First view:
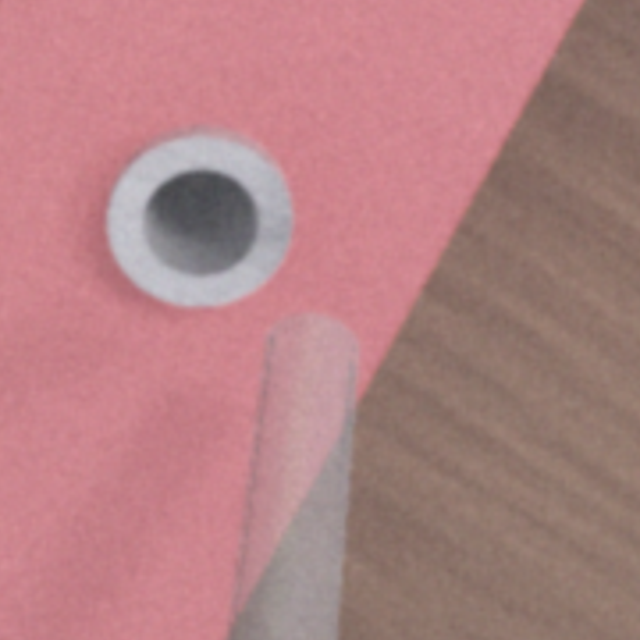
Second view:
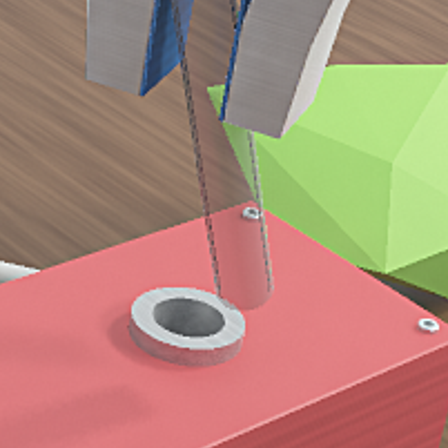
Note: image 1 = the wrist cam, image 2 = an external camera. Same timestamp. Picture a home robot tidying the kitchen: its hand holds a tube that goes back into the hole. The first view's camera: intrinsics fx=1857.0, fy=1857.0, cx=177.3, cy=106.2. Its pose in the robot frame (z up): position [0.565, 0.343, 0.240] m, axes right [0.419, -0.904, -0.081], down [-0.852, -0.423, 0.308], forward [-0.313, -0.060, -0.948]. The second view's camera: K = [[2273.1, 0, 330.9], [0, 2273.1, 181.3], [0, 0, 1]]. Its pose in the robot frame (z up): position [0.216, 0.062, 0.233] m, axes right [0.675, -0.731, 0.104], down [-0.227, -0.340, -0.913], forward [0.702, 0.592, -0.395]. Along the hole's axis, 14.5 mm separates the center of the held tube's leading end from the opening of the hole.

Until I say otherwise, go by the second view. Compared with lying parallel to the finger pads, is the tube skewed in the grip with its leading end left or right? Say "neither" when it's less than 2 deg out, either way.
Right
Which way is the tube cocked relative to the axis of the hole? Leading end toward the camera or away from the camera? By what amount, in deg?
Away, 17 deg
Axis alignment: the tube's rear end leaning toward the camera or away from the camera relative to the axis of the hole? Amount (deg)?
Toward, 17 deg
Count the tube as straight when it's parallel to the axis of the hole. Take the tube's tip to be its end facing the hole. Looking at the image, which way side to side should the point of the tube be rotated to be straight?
Left
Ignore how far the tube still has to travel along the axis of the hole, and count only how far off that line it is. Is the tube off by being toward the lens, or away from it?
Toward the lens, 11.2 mm.
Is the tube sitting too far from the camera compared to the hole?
No
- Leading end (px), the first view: (311, 346)
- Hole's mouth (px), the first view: (200, 223)
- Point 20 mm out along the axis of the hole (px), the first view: (205, 301)
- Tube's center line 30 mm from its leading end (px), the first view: (287, 573)
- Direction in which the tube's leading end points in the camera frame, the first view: [0.13, -0.64, 0.76]
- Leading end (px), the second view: (244, 289)
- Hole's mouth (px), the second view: (188, 317)
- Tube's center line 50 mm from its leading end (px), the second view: (214, 76)
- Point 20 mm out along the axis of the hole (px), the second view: (205, 224)
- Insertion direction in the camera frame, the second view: [-0.18, 0.87, 0.45]
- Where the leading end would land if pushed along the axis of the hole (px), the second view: (231, 357)
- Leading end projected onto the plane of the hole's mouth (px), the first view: (301, 287)
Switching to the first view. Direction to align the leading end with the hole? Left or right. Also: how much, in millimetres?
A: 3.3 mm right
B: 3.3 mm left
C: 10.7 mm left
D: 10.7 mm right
C
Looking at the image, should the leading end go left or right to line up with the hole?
Left
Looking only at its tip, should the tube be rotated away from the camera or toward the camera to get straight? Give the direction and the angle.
Away from the camera, 19°
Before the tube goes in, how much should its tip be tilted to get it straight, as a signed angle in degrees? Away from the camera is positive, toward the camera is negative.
+19°
